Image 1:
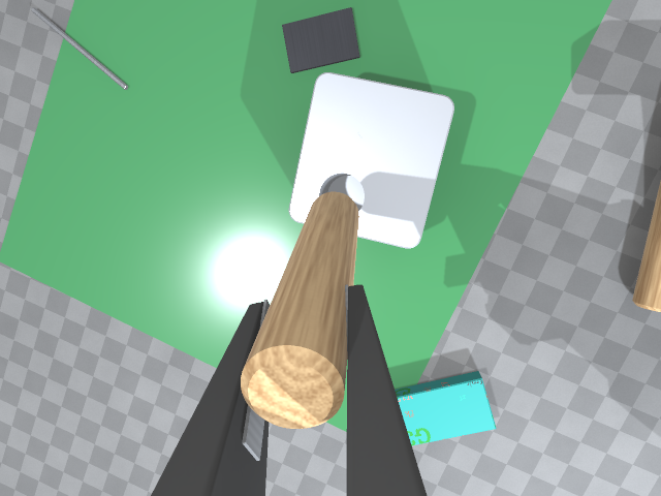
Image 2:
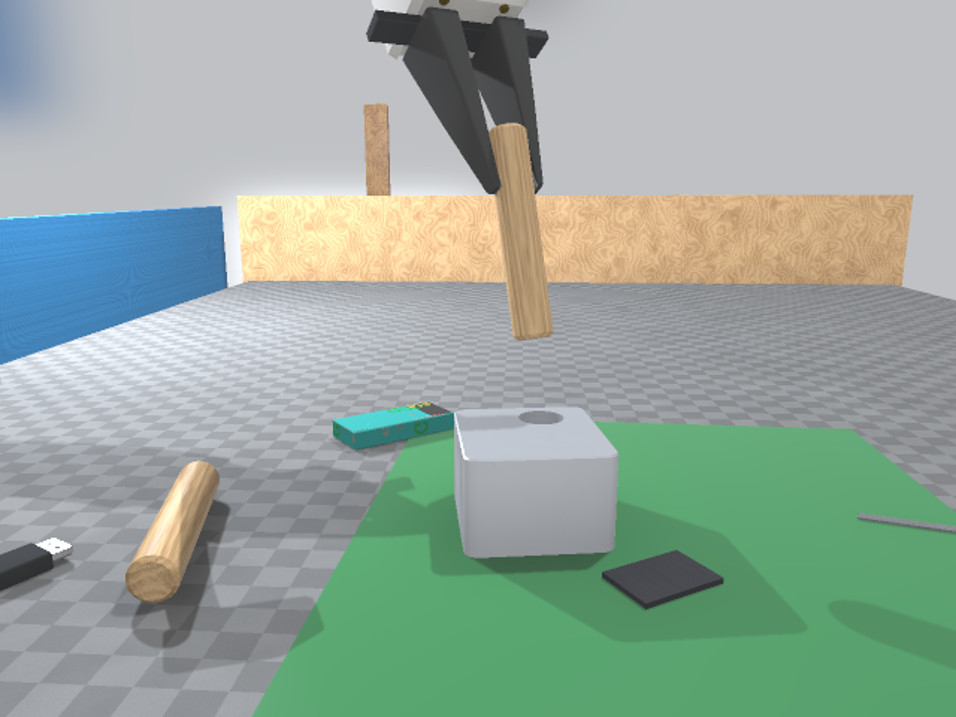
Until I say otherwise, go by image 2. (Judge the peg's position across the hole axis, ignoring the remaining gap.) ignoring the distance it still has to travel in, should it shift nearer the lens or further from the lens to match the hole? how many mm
nearer the lens, 5.4 mm
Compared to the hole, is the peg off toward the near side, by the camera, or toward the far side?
Toward the far side, 5.4 mm.
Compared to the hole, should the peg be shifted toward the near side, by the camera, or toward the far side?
Toward the near side, 5.4 mm.
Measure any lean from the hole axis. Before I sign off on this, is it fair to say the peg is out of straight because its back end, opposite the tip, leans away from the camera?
Yes
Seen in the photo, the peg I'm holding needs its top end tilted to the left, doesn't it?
No
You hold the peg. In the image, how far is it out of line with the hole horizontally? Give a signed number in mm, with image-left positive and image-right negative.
+4.0 mm
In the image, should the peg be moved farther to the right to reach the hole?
Yes
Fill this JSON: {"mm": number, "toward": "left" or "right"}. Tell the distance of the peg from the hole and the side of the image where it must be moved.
{"mm": 4.0, "toward": "right"}
